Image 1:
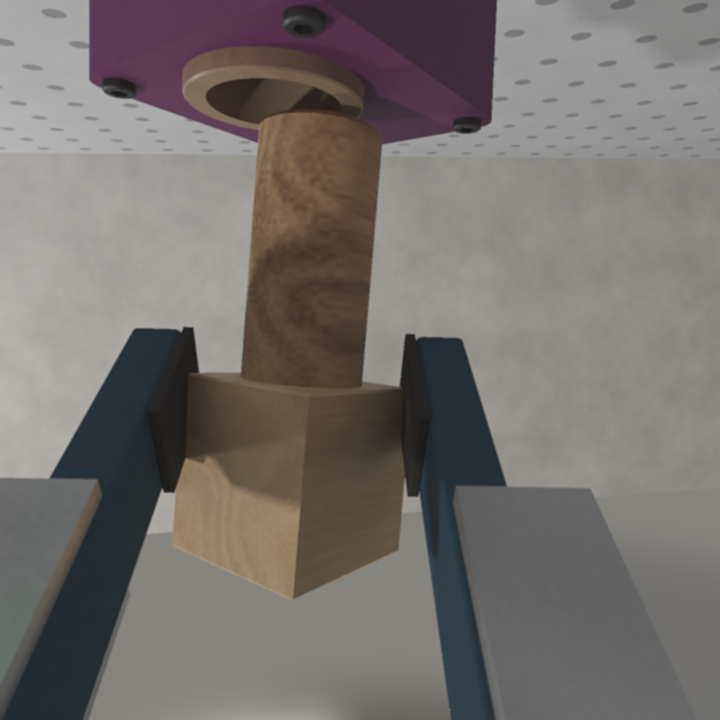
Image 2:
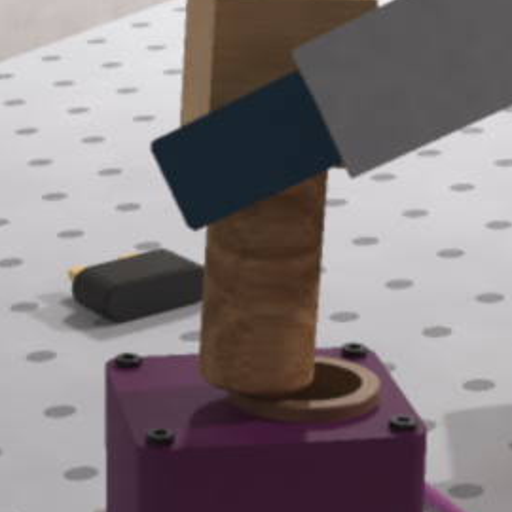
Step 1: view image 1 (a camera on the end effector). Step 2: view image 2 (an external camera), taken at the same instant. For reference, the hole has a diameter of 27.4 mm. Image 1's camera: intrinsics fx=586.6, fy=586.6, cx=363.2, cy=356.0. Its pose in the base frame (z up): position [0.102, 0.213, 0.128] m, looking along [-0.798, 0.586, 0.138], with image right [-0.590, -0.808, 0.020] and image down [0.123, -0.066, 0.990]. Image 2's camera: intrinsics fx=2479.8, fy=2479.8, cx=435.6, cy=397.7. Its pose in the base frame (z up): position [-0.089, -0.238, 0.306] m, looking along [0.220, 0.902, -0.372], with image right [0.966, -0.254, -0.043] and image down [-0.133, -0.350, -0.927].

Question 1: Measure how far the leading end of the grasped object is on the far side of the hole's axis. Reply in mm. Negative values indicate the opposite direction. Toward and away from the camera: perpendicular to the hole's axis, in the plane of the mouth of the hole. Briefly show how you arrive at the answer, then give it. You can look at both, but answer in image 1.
Image 1: tip at (321,130), hole at (274,105)
Image 2: tip at (255,378), hole at (304,380)
Let g be the gap along the axis, d the offset away from image 1's camera, and s the offset to the right in image 1
s ≈ 10.0 mm
In image 1 it looks 4.2 mm out along the axis: 0.95 g + 0.32 d - 0.01 s = 4.2
In image 2 it looks -11.6 mm across the axis (right is positive): -0.86 d - 0.51 s = -11.6
Solving: g = 2.0 mm, d = 7.6 mm
=> 7.6
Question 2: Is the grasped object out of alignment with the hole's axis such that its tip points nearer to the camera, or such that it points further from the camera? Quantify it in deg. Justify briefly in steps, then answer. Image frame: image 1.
If it were straight, the grasped object would be seen about 73° from end-on
It's seen about 72° from end-on
Its rear end leans 73 - 72 = 1° nearer to the camera, so its tip points further from the camera
=> further, 1 deg
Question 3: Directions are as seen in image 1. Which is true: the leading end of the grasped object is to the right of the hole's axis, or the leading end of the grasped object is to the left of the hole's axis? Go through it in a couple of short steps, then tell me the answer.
Tip at (321,130), hole at (274,105)
Gap along the axis ≈ 2.0 mm
Pushed straight in, it lands at (322,120)
Its miss has a component of 47.5 px to the right
Scale that way ≈ 4.77 px/mm
Offset = 47.5 / 4.77 = 10.0 mm
=> right
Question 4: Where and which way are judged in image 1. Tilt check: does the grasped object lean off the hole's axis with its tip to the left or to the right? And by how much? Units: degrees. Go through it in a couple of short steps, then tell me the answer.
Tip at (321,130)
50 mm back along its center line: (303,357)
If it were straight, that would be at (315,358)
The difference has a component of 12.0 px to the left
At about 4.49 px/mm, that's 12.0 / 4.49 = 2.7 mm
Its rear end leans asin(2.7 / 50) = 3° that way, so its tip points to the right
=> right, 3 deg
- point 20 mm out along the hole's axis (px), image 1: (272,204)
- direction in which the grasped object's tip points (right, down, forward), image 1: [0.08, -1.00, -0.04]
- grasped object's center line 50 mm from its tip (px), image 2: (269,170)
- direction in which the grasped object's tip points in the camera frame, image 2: [-0.08, 0.95, 0.31]
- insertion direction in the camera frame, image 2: [-0.04, 0.94, 0.35]
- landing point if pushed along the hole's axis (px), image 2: (255,386)
